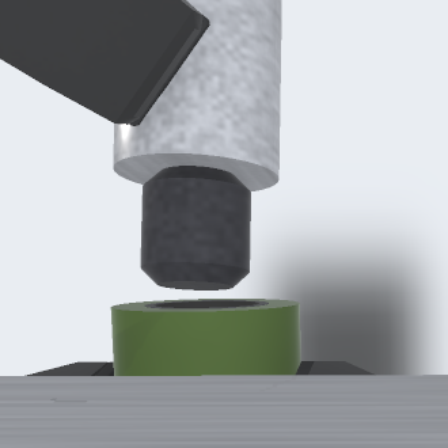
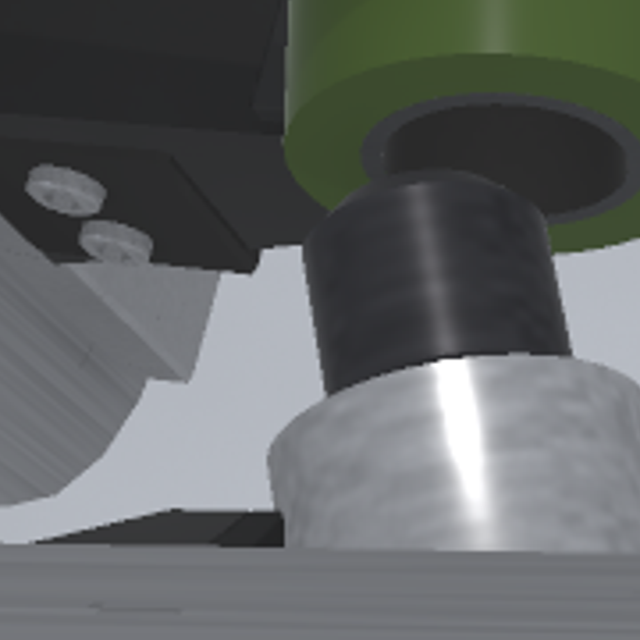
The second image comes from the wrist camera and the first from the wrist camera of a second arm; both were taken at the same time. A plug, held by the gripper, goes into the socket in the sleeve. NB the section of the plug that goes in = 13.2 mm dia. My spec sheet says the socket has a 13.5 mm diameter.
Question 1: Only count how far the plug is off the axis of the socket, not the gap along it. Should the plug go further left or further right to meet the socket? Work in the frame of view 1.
right

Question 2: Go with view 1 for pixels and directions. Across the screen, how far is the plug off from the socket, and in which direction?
1.4 mm to the left

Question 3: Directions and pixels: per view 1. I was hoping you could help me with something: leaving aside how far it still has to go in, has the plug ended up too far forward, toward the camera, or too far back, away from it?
forward

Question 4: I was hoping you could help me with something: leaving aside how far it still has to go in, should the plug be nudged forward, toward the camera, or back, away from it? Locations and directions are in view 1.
back

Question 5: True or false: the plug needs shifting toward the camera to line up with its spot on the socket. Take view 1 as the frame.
False

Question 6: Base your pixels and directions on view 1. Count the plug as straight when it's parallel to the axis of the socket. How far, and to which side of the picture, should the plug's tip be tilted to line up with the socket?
3° to the right

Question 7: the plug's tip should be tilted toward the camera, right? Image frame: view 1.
no
